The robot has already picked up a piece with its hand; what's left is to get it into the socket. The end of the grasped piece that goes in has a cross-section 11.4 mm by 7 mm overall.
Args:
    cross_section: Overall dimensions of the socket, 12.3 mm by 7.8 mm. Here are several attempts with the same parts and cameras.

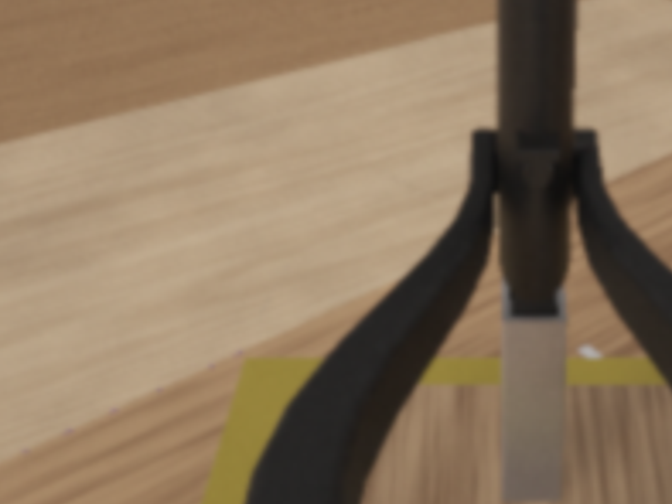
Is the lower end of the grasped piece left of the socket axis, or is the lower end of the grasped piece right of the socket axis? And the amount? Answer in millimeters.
0.0 mm

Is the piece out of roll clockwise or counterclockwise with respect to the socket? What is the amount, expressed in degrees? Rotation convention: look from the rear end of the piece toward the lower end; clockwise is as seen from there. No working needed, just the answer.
0°

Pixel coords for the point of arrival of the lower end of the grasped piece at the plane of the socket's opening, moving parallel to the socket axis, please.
(533, 293)

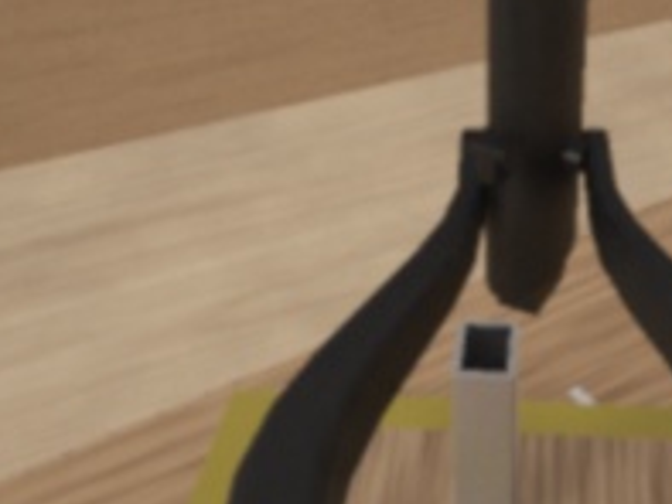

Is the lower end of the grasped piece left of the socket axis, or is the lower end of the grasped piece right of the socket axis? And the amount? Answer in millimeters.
right, 7.4 mm

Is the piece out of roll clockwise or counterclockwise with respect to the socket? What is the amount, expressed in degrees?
clockwise, 22°

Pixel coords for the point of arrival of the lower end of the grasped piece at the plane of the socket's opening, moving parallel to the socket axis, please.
(530, 349)

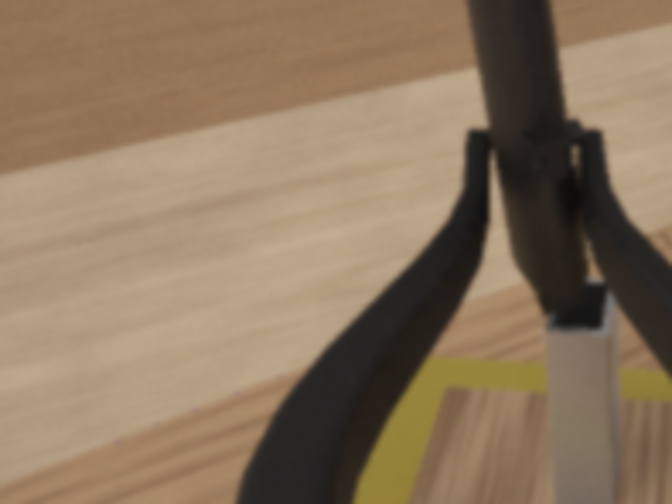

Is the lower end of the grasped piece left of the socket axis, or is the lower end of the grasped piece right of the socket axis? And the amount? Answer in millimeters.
left, 4.2 mm

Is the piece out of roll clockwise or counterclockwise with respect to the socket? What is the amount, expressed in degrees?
counterclockwise, 23°

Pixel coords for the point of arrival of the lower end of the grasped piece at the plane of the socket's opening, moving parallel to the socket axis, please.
(555, 303)

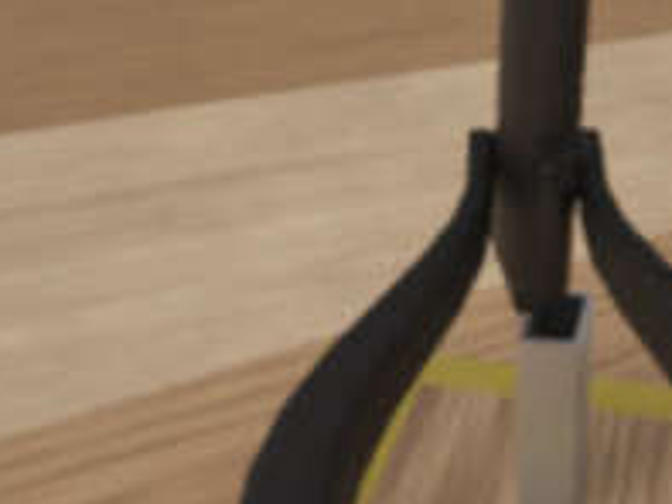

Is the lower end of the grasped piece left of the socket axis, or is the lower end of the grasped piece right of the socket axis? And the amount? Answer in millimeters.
left, 4.6 mm

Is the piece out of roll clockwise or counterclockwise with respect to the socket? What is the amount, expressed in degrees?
counterclockwise, 24°

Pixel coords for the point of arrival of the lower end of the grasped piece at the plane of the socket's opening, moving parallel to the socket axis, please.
(528, 308)

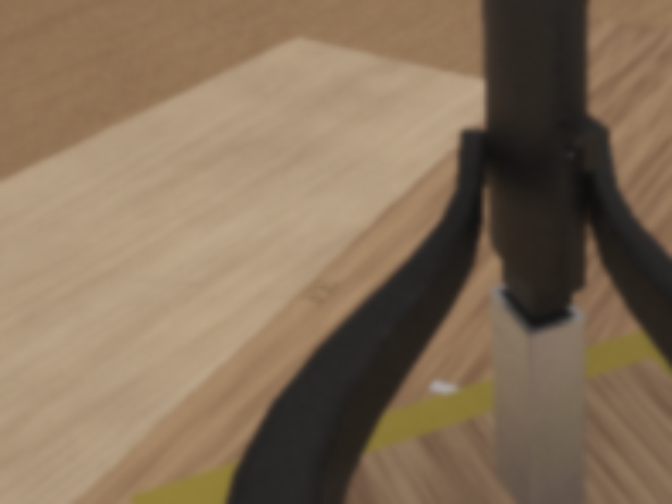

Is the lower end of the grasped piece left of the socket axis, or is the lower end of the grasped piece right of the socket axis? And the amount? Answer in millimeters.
0.0 mm

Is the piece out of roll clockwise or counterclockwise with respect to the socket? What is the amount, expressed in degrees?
0°

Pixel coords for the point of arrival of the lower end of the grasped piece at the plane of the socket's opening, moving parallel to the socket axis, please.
(536, 302)

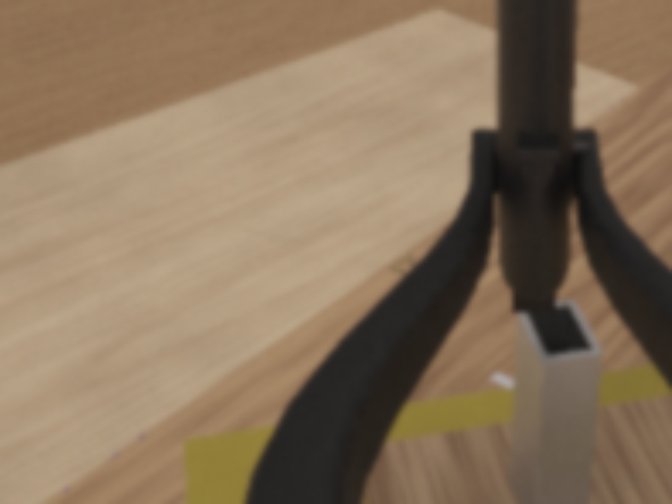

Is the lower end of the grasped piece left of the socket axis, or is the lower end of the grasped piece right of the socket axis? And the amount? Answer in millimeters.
left, 4.4 mm

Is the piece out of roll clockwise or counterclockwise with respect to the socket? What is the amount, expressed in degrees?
clockwise, 15°

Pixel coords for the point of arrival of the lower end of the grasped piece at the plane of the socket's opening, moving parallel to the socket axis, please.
(531, 330)

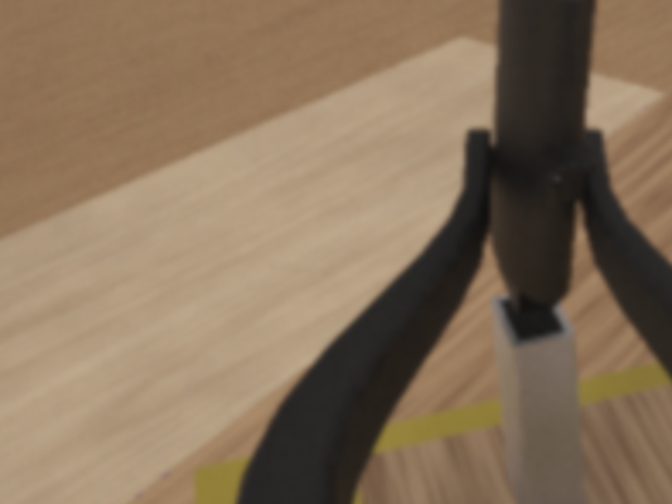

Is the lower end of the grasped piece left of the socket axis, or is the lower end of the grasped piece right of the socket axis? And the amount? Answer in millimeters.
left, 0.4 mm

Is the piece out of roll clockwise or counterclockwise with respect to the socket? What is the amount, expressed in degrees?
counterclockwise, 1°

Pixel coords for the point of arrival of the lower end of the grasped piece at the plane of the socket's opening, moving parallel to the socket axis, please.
(527, 301)

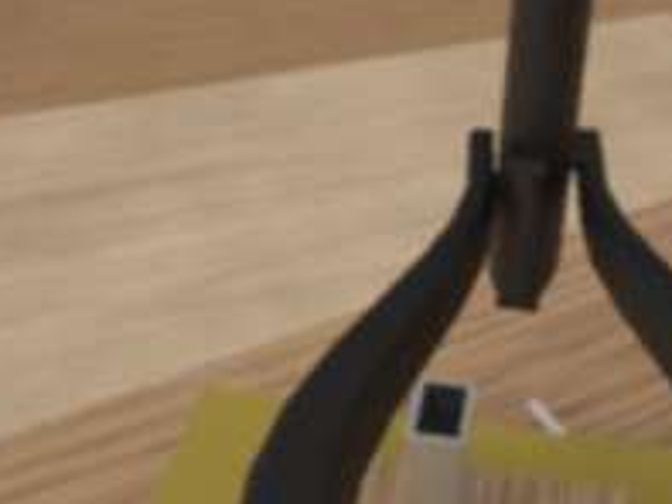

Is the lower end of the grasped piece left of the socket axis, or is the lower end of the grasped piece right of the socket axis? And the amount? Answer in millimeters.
right, 11.4 mm

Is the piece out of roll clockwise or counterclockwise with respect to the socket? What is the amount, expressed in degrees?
clockwise, 3°

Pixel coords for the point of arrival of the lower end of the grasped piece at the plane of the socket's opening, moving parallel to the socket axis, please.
(507, 412)
